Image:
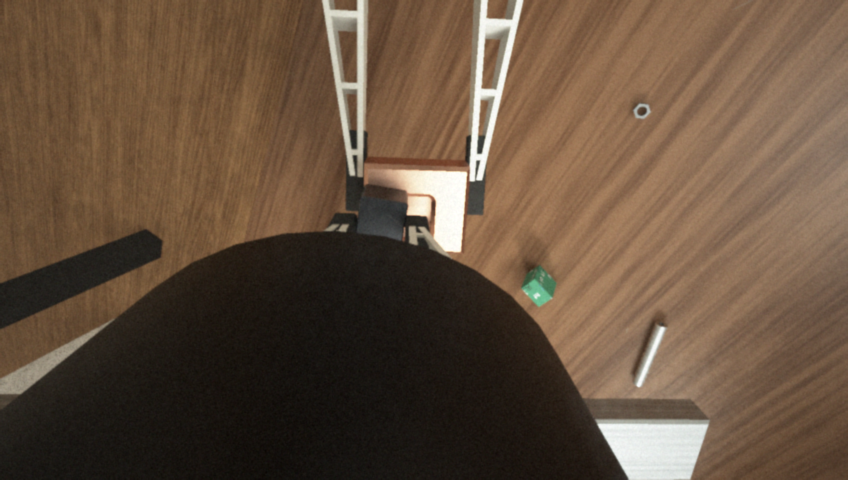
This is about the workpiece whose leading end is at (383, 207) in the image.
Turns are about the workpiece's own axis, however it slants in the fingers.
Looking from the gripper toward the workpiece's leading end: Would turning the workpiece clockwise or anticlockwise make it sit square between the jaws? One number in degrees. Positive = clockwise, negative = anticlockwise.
-8

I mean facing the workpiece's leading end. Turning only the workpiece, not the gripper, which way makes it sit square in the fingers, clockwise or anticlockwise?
clockwise
